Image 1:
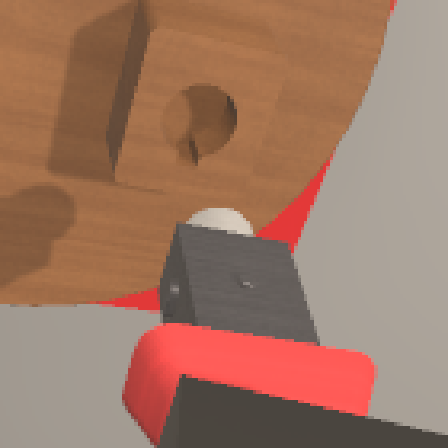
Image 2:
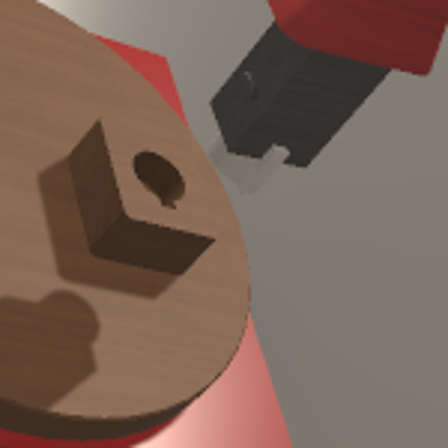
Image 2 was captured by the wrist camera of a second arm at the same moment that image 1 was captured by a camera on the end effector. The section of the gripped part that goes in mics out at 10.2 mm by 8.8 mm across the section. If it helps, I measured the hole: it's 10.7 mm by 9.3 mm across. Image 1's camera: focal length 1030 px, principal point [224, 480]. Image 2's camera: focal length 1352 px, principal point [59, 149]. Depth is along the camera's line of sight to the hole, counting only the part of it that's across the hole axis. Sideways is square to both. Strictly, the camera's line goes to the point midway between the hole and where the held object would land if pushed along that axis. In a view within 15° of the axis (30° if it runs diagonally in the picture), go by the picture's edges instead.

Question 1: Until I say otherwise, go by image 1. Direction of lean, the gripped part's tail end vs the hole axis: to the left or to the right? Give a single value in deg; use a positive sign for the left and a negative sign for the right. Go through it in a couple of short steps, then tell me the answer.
Tip at [215, 238]
20 mm back along its center line: [240, 344]
If it were straight, that would be at [251, 347]
The difference has a component of 9.8 px to the left
At about 9.64 px/mm, that's 9.8 / 9.64 = 1.0 mm
Its tail end leans asin(1.0 / 20) = 3° that way, so its tip points to the right
Answer: 3
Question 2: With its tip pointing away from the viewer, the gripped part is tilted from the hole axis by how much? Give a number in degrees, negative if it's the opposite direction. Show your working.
Tip at [215, 238]
20 mm back along its center line: [240, 344]
If it were straight, that would be at [251, 347]
The difference has a component of 6.1 px toward the viewer
At about 7.25 px/mm, that's 6.1 / 7.25 = 0.8 mm
Its tail end leans asin(0.8 / 20) = 2° that way, so its tip points away from the viewer
Answer: 2
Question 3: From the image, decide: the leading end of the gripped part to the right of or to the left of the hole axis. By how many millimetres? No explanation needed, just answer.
2.8 mm left
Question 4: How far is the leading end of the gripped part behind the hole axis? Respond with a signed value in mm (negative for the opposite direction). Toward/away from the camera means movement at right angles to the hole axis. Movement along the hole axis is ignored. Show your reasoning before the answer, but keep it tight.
Image 1: tip at [215, 238], hole at [199, 121]
Image 2: tip at [234, 162], hole at [159, 175]
Let g be the gap along the axis, d the offset away from image 1's camera, and s the offset to the right in image 1
s ≈ -2.8 mm
In image 1 it looks 12.8 mm out along the axis: 0.49 g + 0.87 d + 0.02 s = 12.8
In image 2 it looks 8.3 mm out along the axis: 0.83 g - 0.13 d + 0.55 s = 8.3
Solving: g = 13.0 mm, d = 7.4 mm
Answer: 7.4
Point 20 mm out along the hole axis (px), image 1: [232, 212]
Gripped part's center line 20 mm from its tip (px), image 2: [317, 63]
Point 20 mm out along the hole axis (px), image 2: [239, 86]
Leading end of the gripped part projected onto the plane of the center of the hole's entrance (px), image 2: [181, 218]
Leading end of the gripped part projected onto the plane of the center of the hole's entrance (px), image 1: [195, 180]
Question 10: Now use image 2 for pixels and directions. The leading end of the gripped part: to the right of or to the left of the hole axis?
Right
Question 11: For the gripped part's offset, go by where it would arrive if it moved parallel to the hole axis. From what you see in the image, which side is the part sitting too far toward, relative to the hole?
The right
